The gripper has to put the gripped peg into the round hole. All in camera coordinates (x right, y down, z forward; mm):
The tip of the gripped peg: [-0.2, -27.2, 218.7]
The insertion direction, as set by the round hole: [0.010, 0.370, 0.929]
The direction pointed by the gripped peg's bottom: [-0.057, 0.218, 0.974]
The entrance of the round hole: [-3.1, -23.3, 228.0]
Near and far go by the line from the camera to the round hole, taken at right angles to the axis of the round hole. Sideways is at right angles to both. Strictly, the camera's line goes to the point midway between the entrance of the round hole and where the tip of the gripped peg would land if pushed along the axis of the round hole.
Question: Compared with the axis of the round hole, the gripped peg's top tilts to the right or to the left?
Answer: Right
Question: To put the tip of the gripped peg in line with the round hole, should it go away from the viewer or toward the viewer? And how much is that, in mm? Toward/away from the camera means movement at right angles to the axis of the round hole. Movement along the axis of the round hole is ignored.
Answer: 0.0 mm
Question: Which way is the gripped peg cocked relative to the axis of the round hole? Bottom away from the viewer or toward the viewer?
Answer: Away
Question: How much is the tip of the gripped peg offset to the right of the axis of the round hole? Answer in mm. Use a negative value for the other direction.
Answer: 3.0
